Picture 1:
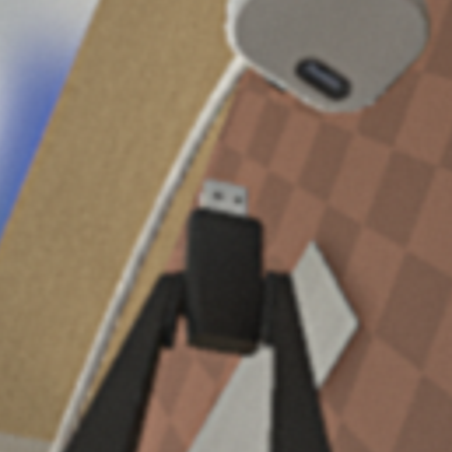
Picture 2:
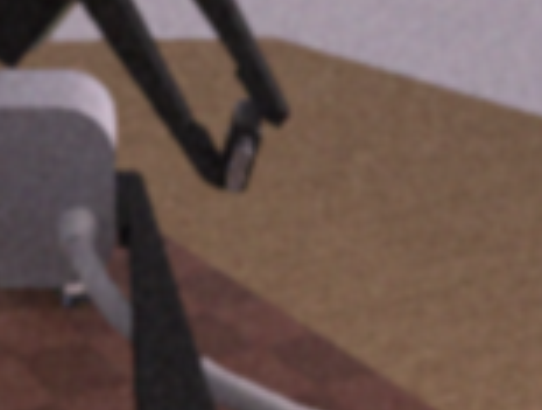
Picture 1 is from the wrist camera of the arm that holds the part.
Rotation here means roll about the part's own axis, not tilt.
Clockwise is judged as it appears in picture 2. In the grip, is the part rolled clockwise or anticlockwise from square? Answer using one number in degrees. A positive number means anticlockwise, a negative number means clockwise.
23.8
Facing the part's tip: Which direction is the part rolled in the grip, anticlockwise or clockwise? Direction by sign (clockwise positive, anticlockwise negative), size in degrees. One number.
-23.8
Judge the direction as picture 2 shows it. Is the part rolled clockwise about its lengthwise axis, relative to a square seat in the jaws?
no
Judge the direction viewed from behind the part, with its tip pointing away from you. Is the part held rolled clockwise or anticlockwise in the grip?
clockwise
